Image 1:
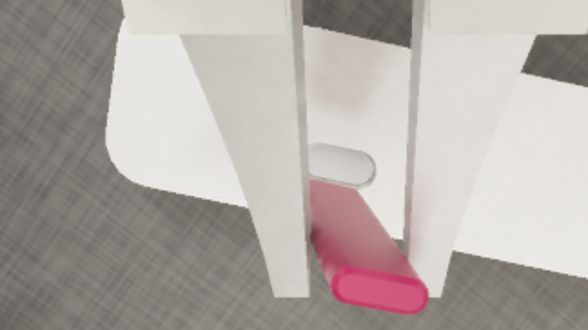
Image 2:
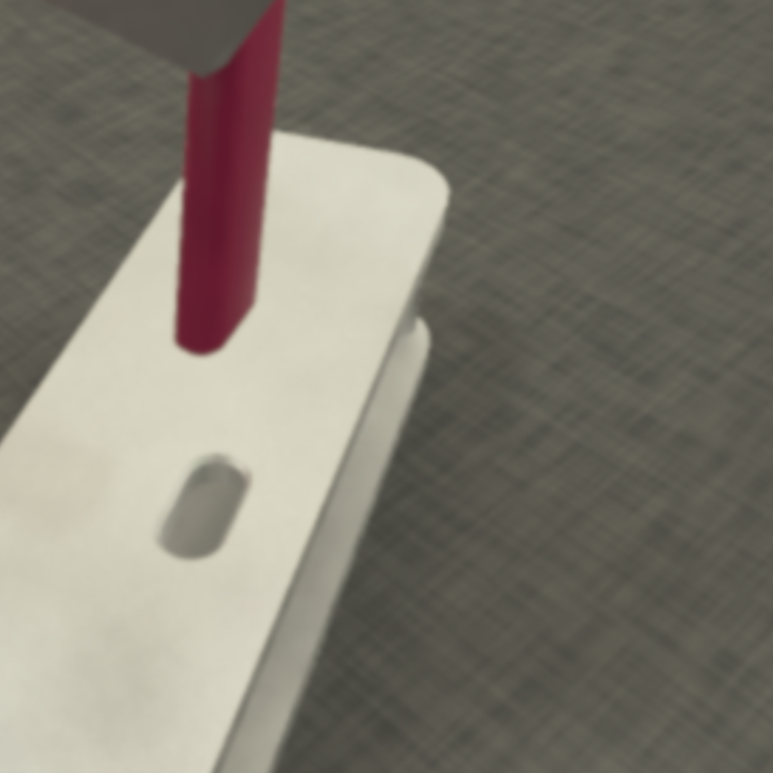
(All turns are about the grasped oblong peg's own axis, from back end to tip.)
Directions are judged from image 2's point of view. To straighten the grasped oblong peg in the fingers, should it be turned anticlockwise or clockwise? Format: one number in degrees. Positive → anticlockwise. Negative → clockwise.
14
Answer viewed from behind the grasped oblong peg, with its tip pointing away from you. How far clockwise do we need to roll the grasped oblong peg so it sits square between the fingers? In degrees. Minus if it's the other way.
-14
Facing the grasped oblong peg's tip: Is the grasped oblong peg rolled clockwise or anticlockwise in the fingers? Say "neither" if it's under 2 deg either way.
anticlockwise
